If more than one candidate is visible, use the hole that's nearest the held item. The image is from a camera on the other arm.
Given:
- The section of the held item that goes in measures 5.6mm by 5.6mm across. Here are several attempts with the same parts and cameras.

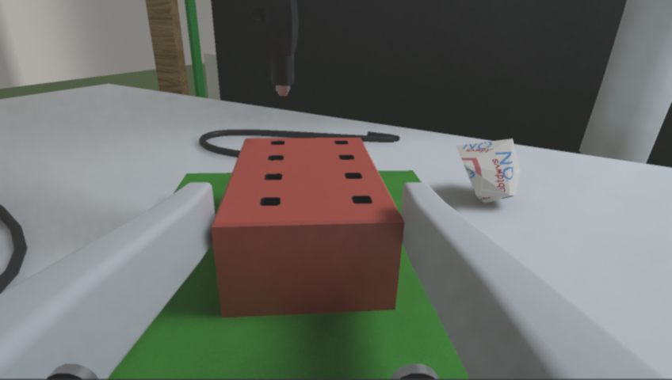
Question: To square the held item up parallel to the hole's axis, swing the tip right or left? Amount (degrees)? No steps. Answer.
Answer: right, 1°

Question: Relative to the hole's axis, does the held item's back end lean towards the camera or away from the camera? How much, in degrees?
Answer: towards, 5°
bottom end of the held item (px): (283, 94)
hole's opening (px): (277, 142)

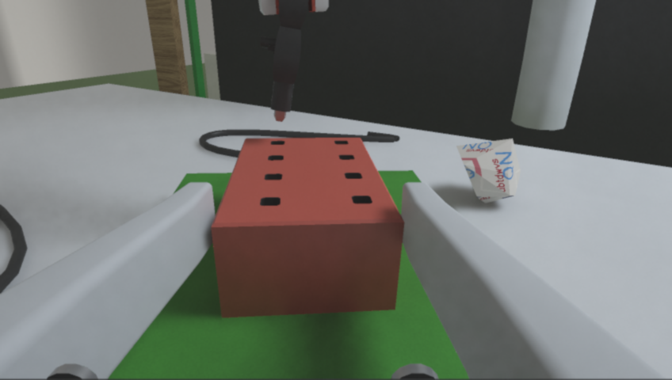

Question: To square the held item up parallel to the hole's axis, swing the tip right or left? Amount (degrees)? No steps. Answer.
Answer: right, 9°

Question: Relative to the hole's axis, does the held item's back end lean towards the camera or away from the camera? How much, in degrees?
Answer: away, 2°
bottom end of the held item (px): (279, 120)
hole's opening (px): (277, 142)

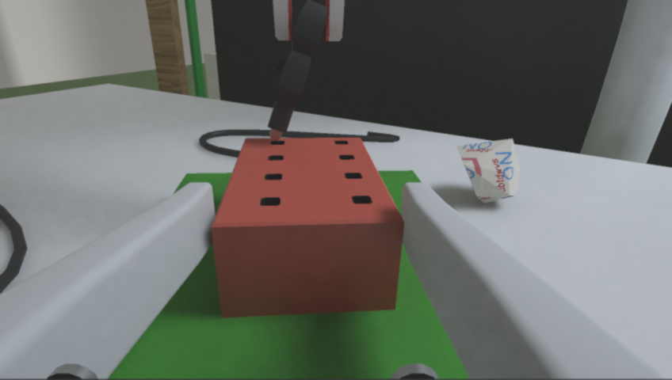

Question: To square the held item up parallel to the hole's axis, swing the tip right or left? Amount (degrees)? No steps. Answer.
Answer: right, 20°

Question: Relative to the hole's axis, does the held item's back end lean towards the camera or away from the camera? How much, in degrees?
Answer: away, 6°
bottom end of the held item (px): (273, 139)
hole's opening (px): (277, 142)

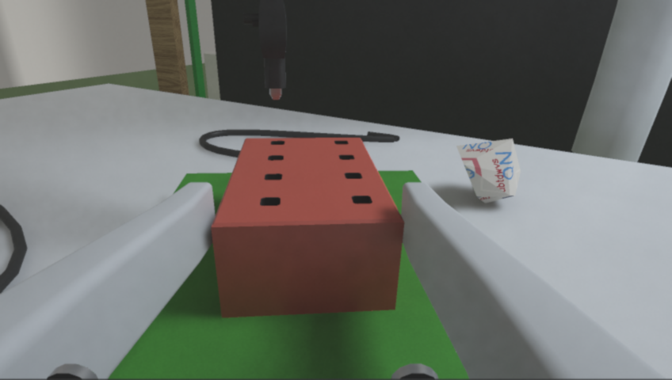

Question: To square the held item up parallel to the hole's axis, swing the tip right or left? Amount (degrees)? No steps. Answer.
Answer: 0°

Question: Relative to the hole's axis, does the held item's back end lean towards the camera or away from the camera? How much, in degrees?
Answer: 0°
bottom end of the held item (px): (276, 98)
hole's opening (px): (277, 142)

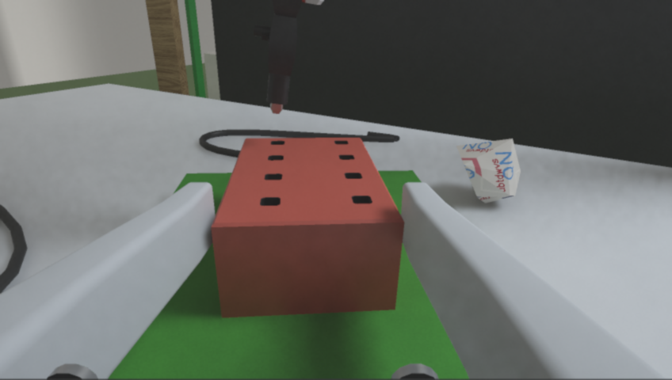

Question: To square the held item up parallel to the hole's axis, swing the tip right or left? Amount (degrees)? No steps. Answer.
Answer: right, 8°

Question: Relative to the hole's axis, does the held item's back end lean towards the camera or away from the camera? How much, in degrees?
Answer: towards, 3°
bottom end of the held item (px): (275, 112)
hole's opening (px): (277, 142)

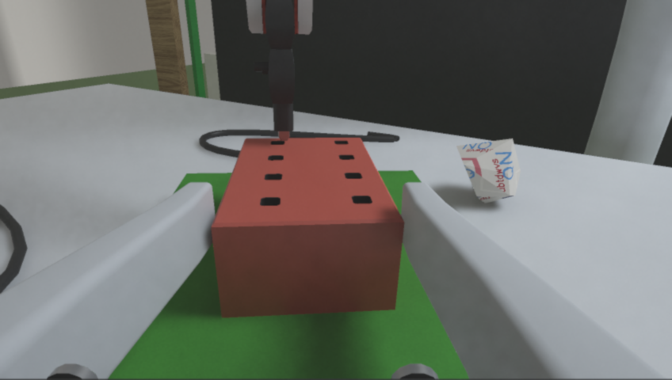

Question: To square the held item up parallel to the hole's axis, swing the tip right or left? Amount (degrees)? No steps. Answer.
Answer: 0°

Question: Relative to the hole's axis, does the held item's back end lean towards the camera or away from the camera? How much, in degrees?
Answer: away, 2°
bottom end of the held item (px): (284, 140)
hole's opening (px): (277, 142)

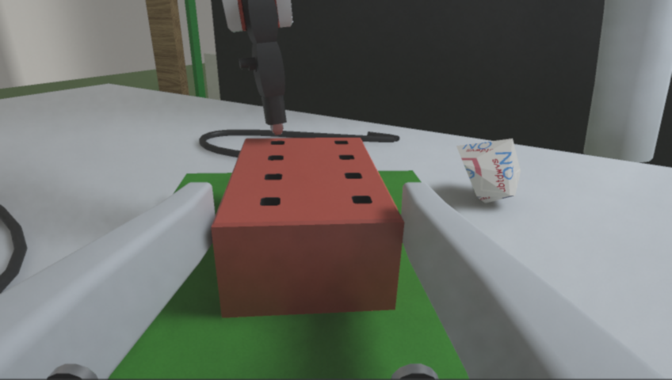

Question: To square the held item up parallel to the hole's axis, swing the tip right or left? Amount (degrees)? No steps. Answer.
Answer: left, 6°

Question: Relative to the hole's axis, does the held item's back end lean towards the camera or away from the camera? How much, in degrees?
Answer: away, 6°
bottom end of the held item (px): (277, 134)
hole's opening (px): (277, 142)

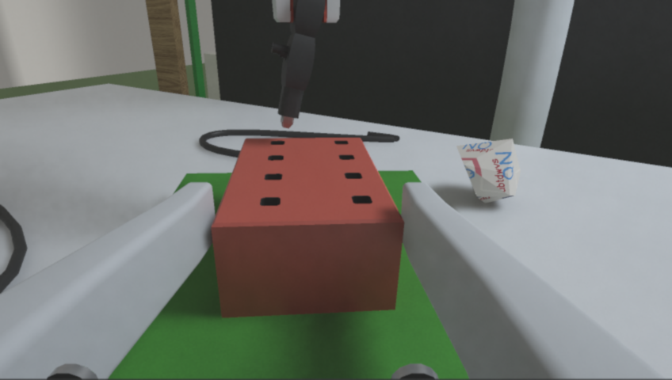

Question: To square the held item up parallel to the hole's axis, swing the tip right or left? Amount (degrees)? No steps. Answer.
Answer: right, 12°

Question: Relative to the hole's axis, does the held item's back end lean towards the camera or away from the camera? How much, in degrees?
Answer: away, 9°
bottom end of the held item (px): (285, 127)
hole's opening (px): (277, 142)
